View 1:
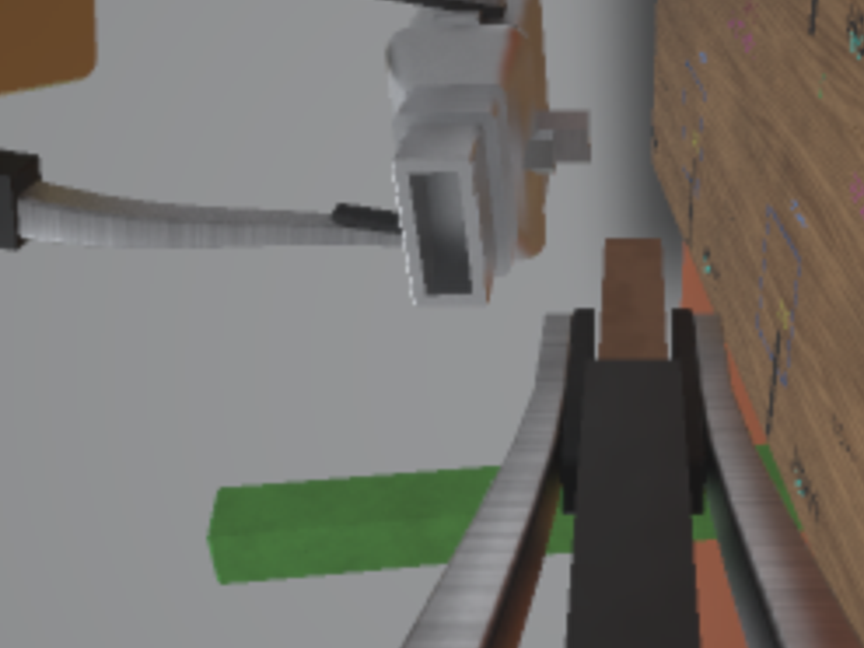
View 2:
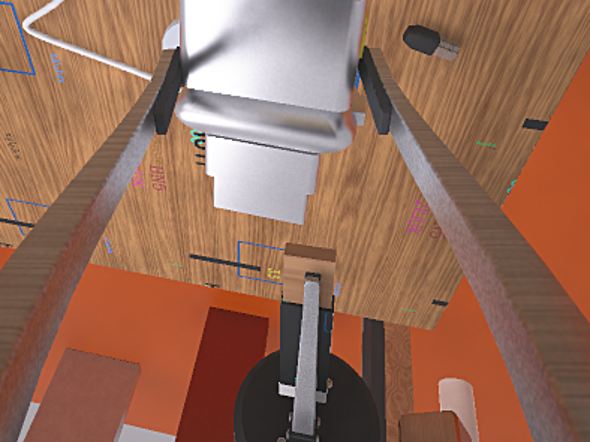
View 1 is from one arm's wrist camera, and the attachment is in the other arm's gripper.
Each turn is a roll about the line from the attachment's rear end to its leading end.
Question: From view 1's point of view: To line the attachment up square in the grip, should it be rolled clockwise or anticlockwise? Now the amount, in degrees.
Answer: 11.6 degrees clockwise
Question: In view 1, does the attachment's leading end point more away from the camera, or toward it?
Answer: Toward
